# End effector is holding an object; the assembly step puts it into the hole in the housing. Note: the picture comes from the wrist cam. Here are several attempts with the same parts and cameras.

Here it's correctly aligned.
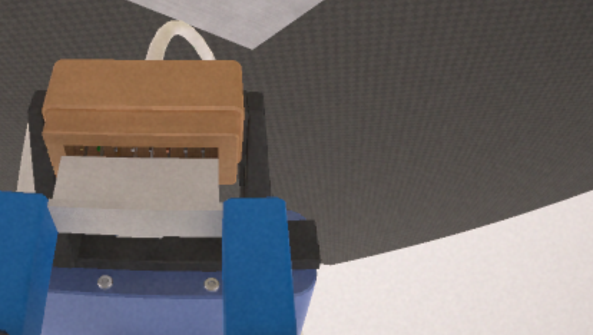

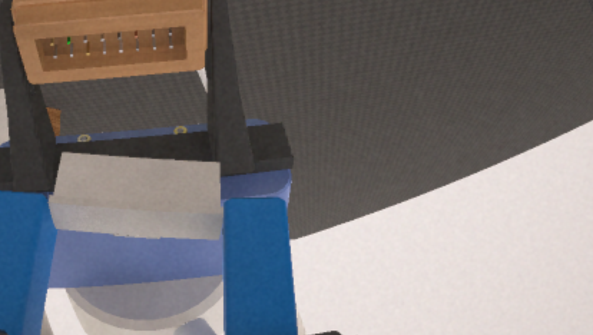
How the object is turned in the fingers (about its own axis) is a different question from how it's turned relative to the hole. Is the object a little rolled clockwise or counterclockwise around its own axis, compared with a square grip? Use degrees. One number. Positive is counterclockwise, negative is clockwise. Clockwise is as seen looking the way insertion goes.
-5
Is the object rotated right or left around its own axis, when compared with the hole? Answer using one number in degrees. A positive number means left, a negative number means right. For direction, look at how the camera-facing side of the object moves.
-5
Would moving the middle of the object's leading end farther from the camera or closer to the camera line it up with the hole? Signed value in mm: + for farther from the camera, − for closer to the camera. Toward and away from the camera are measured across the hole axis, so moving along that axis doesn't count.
-16.5
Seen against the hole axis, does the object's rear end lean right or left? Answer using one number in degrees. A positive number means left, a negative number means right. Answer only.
8
